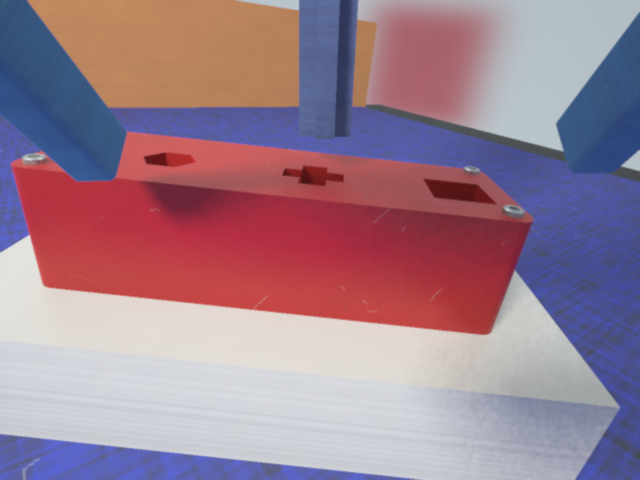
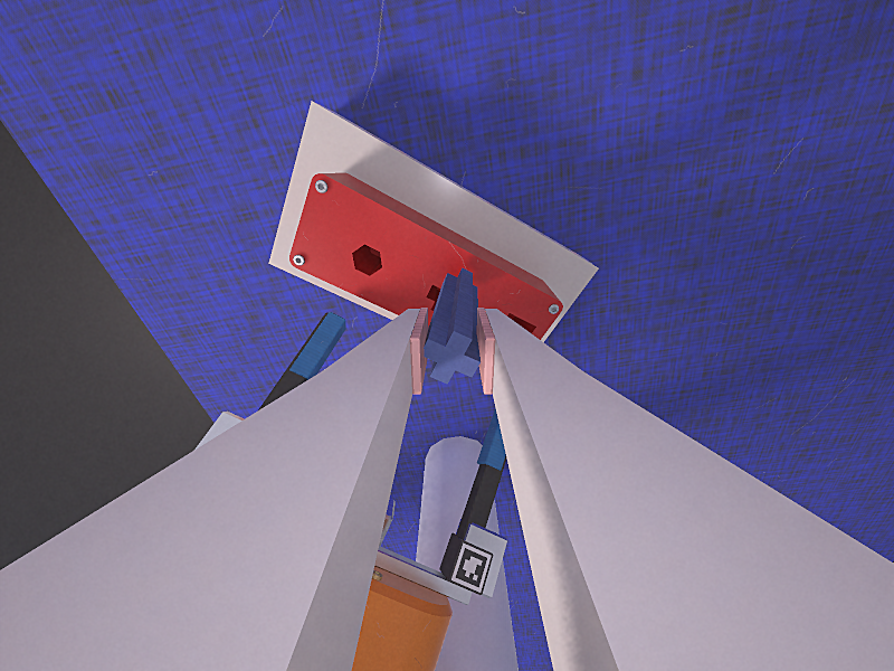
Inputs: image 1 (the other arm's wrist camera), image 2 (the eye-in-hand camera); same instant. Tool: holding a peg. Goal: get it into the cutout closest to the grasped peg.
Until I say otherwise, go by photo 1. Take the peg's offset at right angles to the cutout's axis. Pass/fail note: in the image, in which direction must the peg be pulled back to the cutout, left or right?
Left

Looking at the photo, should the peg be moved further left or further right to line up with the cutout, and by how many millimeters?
Further left, 2.3 mm

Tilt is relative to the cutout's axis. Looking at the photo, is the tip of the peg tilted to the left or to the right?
To the right.

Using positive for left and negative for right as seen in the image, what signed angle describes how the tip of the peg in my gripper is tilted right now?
-4°

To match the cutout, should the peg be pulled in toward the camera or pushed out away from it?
Pulled in
